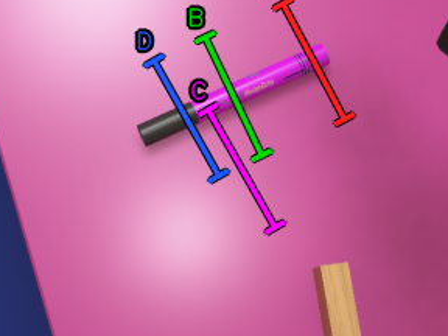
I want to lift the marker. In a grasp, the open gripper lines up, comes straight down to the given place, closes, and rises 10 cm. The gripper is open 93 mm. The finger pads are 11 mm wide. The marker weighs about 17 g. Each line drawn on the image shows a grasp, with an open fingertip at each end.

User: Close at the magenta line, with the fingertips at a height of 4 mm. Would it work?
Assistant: No
